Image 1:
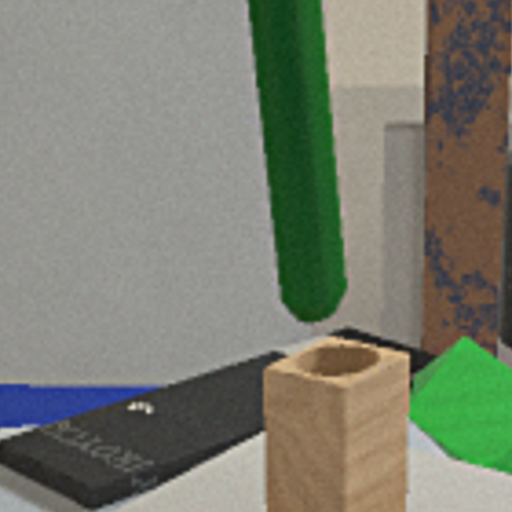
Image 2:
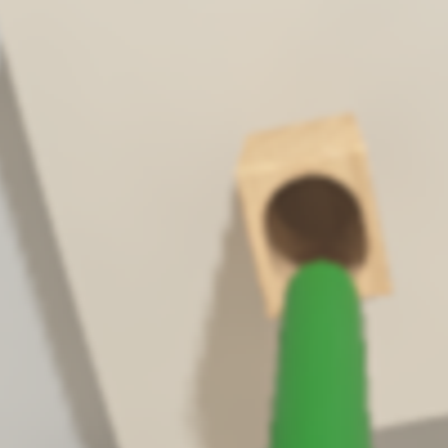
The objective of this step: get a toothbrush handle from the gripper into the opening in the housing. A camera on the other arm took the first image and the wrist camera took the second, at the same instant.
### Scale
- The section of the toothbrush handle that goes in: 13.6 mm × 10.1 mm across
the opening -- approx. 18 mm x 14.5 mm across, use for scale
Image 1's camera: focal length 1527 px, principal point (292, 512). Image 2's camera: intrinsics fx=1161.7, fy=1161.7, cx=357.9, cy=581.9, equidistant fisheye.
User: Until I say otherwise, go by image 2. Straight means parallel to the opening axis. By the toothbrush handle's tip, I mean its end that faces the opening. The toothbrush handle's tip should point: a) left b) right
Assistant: a
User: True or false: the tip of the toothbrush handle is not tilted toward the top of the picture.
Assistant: False
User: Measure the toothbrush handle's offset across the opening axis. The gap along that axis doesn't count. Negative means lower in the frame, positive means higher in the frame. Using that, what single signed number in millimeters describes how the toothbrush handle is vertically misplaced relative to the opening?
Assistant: -6 mm
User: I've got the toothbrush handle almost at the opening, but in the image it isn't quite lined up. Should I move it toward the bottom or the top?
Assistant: top
